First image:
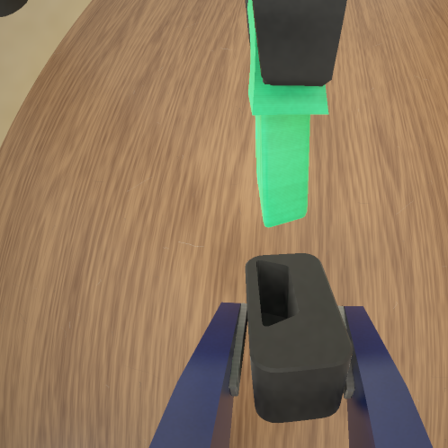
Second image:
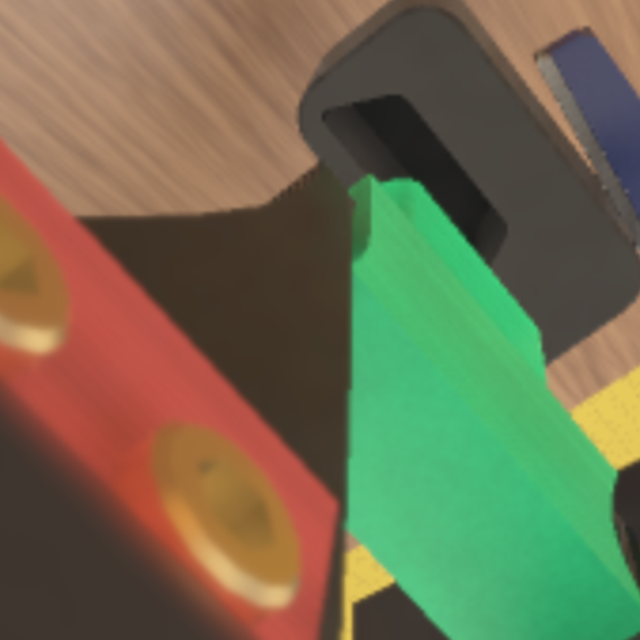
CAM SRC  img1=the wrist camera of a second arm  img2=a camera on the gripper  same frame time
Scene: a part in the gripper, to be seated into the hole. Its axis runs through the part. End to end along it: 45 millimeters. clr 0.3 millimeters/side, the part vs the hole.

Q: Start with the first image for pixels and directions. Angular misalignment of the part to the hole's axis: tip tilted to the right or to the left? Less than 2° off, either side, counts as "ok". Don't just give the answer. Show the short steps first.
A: Tip at (279, 197)
20 mm back along its center line: (279, 112)
If it were straight, that would be at (280, 112)
The difference has a component of 1.0 px to the left
At about 4.68 px/mm, that's 1.0 / 4.68 = 0.2 mm
Its rear end leans asin(0.2 / 20) = 1° that way, so its tip points to the right
Answer: ok
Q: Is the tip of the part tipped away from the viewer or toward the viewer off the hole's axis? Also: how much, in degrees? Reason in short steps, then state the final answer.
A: Tip at (279, 197)
20 mm back along its center line: (279, 112)
If it were straight, that would be at (280, 112)
The difference has a component of 0.1 px toward the viewer
At about 0.73 px/mm, that's 0.1 / 0.73 = 0.1 mm
Its rear end leans asin(0.1 / 20) = 0° that way
Answer: 0°
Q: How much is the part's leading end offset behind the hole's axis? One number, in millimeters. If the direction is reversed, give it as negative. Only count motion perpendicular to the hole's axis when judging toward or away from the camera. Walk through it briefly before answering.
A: The first image: tip at (279, 197), hole at (276, 288)
The second image: tip at (443, 280), hole at (425, 185)
Let g be the gap along the axis, d the offset away from the first image's camera, and s the offset to the right in the first image
s ≈ 0.8 mm
In the first image it looks 21.0 mm out along the axis: 0.78 g + 0.62 d = 21.0
In the second image it looks 9.6 mm out along the axis: 0.27 g - 0.79 d - 0.56 s = 9.6
Solving: g = 29.1 mm, d = -2.8 mm
Answer: -2.8
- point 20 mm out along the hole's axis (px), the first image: (276, 226)
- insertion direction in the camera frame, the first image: [-0.02, 0.89, 0.45]
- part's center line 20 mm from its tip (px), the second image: (441, 358)
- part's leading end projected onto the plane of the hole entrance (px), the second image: (443, 201)
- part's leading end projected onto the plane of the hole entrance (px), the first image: (279, 295)
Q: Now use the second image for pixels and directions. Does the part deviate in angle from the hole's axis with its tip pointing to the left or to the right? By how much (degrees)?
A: 0°
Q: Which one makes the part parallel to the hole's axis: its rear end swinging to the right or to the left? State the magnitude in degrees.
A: 0°
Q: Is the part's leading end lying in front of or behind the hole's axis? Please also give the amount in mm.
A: 2.0 mm behind
